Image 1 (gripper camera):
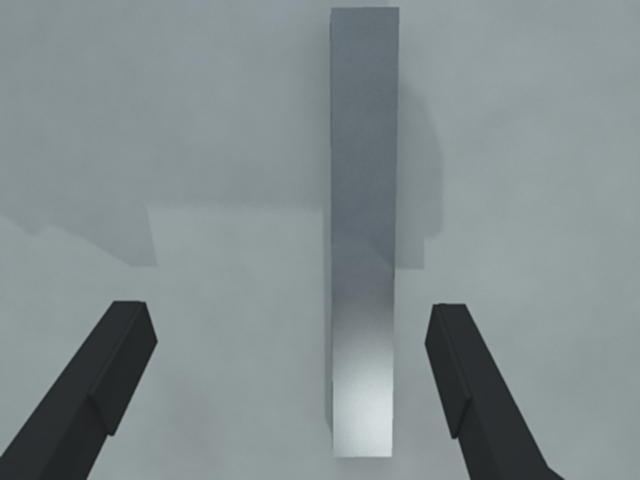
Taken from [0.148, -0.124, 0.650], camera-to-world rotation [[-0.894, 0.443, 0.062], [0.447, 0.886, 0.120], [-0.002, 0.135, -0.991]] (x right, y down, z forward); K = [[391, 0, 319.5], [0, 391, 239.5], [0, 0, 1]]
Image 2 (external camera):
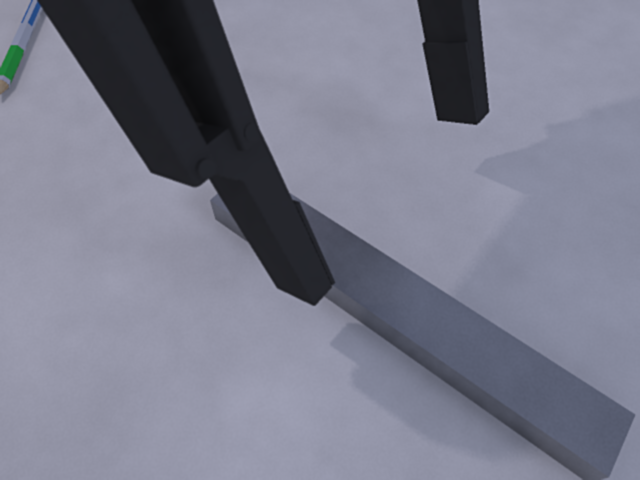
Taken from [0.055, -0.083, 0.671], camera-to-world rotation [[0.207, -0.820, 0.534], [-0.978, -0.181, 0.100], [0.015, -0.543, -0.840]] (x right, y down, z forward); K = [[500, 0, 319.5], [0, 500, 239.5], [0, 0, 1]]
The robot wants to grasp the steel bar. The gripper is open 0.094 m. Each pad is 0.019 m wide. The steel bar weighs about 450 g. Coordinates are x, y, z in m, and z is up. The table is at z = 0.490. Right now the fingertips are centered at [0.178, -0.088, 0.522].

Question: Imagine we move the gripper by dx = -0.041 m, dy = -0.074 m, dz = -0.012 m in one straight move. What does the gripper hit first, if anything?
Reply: Nothing

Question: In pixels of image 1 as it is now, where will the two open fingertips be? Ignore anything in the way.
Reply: [164, 72] and [439, 74]

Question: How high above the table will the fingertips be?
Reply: 0.020 m
